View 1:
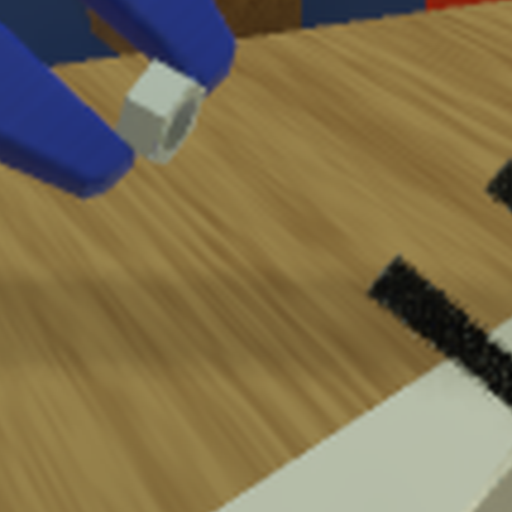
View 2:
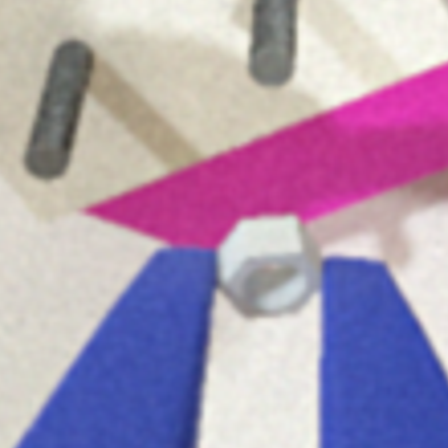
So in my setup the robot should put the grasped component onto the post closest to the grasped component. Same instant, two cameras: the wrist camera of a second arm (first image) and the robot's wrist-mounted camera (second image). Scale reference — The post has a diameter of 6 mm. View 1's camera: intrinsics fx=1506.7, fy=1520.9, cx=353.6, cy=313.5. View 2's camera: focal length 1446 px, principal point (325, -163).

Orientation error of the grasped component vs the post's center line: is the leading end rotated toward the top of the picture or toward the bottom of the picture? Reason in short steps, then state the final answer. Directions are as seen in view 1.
Leading end at (180, 124)
10 mm back along its center line: (103, 81)
If it were straight, that would be at (112, 68)
The difference has a component of 15.4 px toward the bottom of the picture
At about 9.08 px/mm, that's 15.4 / 9.08 = 1.7 mm
Its rear end leans asin(1.7 / 10) = 10° that way, so its leading end points toward the top of the picture
Answer: Up

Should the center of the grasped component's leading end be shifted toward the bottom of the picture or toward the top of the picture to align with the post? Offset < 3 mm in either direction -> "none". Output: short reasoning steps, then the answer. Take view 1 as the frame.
Leading end at (180, 124), post at (382, 274)
Gap along the axis ≈ 27.9 mm
Pushed straight on, it lands at (374, 286)
Its miss has a component of 14.1 px toward the bottom of the picture
Scale that way ≈ 9.38 px/mm
Offset = 14.1 / 9.38 = 1.5 mm
Answer: none

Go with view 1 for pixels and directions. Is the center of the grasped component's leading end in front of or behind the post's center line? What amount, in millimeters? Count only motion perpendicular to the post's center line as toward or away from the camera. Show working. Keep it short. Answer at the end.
View 1: leading end at (180, 124), post at (382, 274)
View 2: leading end at (267, 247), post at (271, 69)
Let g be the gap along the axis, d the offset away from view 1's camera, and s the offset downward in view 1
s ≈ 1.5 mm
In view 1 it looks 27.5 mm out along the axis: 0.99 g - 0.12 d = 27.5
In view 2 it looks 18.5 mm out along the axis: 0.61 g + 0.73 d + 0.31 s = 18.5
Solving: g = 27.9 mm, d = 1.4 mm
Answer: 1.4 mm behind
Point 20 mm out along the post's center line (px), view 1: (240, 157)
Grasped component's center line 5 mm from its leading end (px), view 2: (272, 285)
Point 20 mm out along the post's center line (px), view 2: (264, 182)
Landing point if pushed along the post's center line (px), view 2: (277, 82)

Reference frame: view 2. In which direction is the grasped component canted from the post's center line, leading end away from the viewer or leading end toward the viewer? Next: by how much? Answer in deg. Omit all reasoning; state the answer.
4 deg toward
